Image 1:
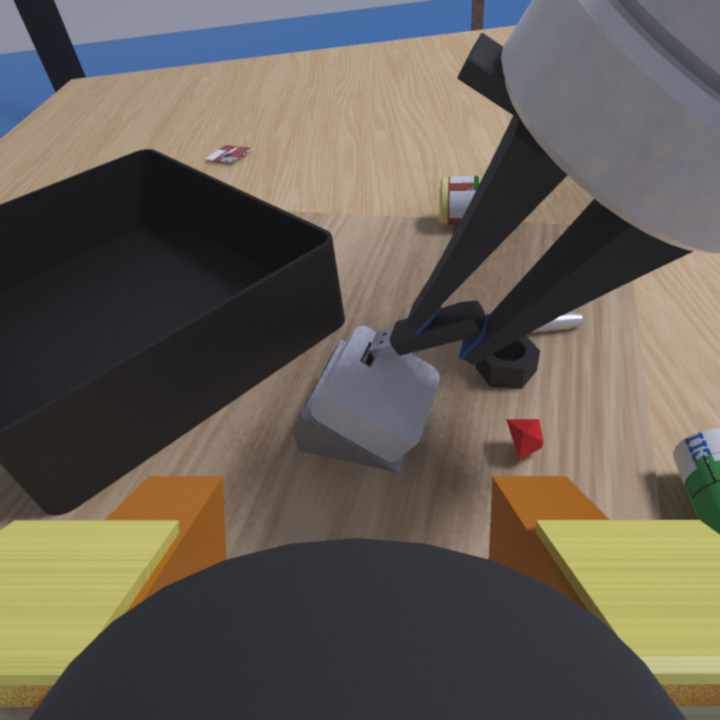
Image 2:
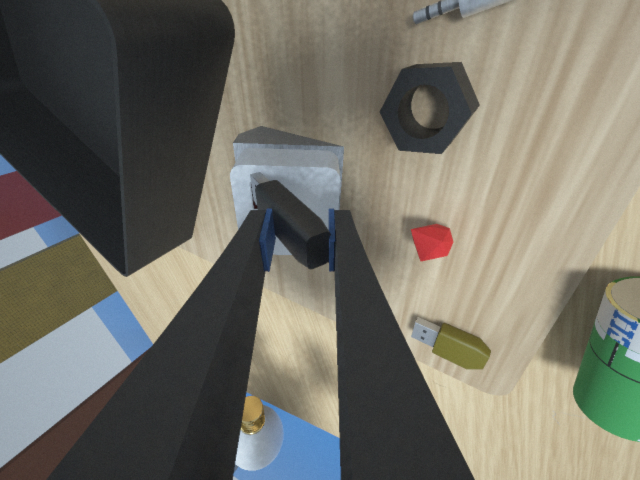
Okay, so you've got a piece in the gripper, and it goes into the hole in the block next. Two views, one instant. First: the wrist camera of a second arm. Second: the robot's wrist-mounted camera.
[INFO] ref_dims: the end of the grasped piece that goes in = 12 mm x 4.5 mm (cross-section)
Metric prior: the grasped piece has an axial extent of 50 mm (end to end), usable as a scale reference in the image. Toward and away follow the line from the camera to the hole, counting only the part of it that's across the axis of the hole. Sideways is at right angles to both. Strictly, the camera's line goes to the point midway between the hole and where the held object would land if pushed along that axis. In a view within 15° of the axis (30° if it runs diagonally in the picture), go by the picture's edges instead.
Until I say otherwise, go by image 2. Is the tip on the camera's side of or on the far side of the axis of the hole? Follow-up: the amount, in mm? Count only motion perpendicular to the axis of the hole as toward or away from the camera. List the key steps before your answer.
Image 2: tip at [256, 186], hole at [258, 196]
Image 1: tip at [374, 344], hole at [369, 354]
Let g be the gap along the axis, d the offset away from image 2's camera, and s the offset to the right in image 2
s ≈ -1.8 mm
In image 2 it looks -3.6 mm out along the axis: 0.51 g + 0.86 d + 0.01 s = -3.6
In image 1 it looks 4.6 mm out along the axis: 0.69 g - 0.71 d - 0.15 s = 4.6
Solving: g = 1.2 mm, d = -4.9 mm
Final answer: camera's side, 4.9 mm
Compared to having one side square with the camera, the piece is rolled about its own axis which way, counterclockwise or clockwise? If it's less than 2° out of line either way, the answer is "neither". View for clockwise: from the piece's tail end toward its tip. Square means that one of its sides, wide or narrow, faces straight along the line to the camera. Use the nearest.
clockwise
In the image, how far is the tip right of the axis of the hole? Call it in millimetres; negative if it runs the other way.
-1.8
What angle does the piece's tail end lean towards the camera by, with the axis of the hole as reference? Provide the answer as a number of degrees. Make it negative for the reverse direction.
14
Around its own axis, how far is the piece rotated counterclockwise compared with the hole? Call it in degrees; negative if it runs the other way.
2
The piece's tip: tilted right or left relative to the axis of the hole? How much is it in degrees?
left, 28°
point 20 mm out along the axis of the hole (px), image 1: [390, 327]
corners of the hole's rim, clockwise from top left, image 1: [369, 341], [379, 347], [370, 366], [360, 360]
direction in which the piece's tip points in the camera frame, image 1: [-0.80, 0.21, 0.56]
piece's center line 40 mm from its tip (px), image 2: [303, 235]
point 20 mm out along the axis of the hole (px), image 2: [249, 222]
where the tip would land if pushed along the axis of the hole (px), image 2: [257, 185]
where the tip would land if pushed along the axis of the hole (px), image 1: [373, 346]
